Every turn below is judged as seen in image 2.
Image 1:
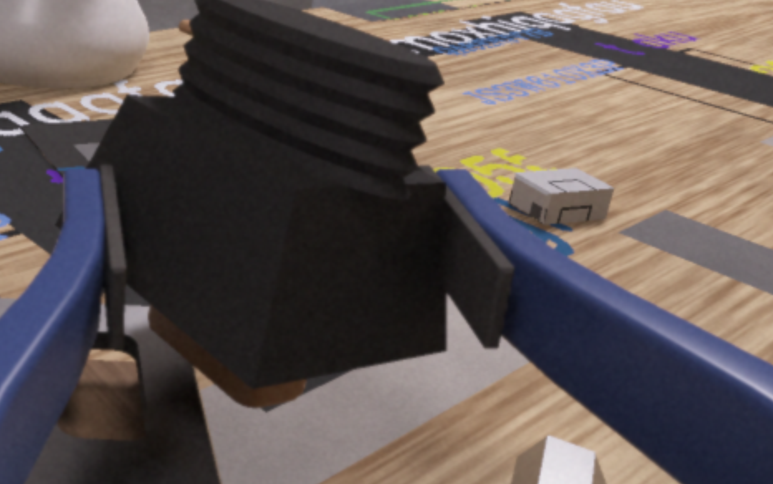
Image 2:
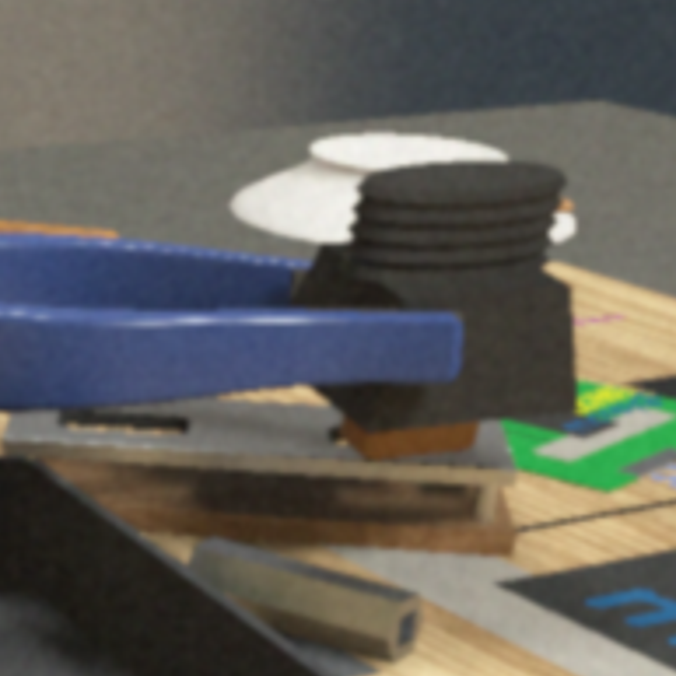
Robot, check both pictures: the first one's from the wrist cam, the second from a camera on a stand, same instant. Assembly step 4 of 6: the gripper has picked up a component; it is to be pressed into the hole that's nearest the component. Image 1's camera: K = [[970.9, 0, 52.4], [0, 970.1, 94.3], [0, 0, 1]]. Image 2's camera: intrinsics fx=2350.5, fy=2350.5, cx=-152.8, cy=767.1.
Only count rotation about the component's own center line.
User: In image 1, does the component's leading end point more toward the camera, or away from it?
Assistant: away

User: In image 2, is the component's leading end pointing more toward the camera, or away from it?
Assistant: away

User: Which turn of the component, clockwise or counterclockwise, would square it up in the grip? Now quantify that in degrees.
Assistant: clockwise, 31.2 degrees
